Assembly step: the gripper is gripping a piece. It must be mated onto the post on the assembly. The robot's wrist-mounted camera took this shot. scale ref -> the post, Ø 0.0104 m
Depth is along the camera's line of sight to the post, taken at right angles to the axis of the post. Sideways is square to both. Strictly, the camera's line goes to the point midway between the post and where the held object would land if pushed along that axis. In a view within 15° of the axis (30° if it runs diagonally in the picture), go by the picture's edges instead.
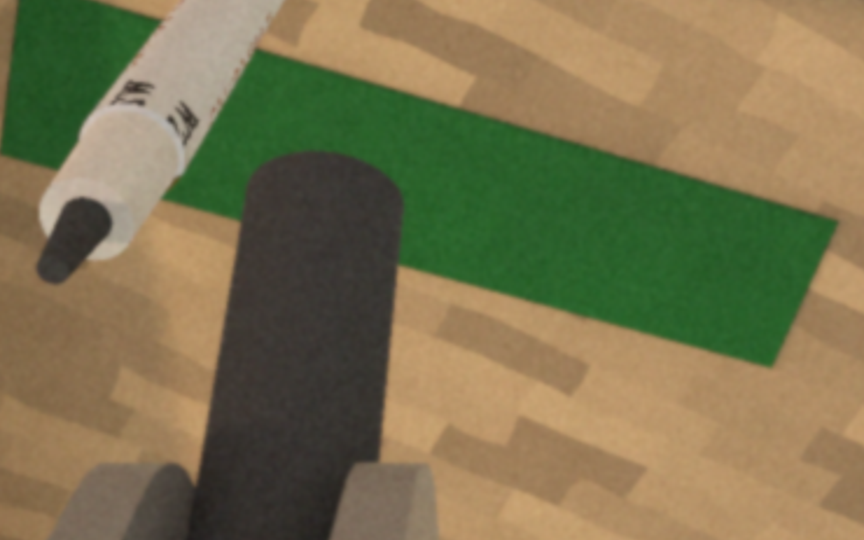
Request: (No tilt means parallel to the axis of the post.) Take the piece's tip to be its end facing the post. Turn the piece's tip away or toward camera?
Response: away

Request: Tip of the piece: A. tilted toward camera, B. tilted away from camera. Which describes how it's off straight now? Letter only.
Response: A

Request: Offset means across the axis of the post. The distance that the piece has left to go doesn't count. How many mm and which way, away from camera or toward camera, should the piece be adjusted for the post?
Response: 24 mm away from the camera.

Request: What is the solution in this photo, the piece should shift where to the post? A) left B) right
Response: A

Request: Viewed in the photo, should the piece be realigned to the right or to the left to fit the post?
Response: Left

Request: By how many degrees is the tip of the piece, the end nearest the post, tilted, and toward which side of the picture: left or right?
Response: 13.8° to the left

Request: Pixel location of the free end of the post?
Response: (52, 270)

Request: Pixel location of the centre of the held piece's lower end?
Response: (326, 196)

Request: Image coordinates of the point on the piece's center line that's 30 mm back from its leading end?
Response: (284, 515)

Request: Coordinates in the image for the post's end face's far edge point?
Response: (46, 282)

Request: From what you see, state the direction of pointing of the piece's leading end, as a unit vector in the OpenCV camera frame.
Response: [0.00, -0.83, 0.55]

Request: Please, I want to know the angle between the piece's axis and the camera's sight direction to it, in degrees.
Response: 54.3°

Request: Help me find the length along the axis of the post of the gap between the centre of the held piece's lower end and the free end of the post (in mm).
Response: 6 mm

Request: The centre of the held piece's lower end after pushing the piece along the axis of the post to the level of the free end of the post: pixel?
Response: (338, 164)
